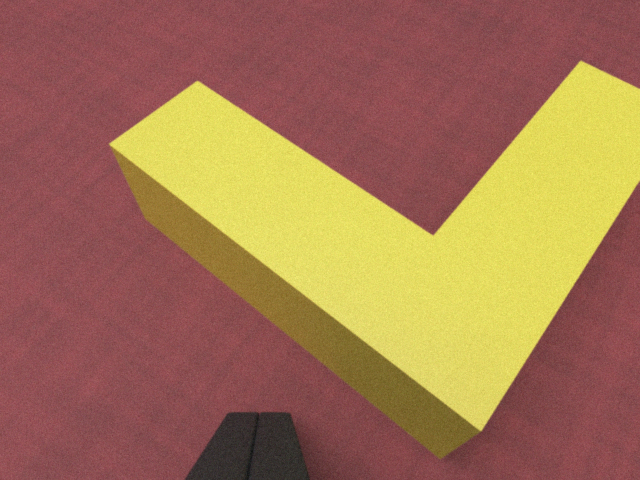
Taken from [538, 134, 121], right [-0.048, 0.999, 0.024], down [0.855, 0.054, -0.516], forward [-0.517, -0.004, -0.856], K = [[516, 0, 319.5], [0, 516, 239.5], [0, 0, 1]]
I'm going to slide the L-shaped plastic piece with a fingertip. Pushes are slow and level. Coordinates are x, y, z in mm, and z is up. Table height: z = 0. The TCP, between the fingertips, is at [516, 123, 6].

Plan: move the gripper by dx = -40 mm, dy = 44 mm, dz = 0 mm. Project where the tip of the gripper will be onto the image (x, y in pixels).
[448, 272]

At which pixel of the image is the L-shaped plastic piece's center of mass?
[413, 235]

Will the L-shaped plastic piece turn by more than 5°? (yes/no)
yes

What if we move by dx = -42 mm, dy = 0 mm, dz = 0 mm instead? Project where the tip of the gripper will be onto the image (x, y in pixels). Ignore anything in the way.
[277, 256]

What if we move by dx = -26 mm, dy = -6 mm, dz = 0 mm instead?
[248, 313]

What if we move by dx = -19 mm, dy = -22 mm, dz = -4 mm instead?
[179, 344]
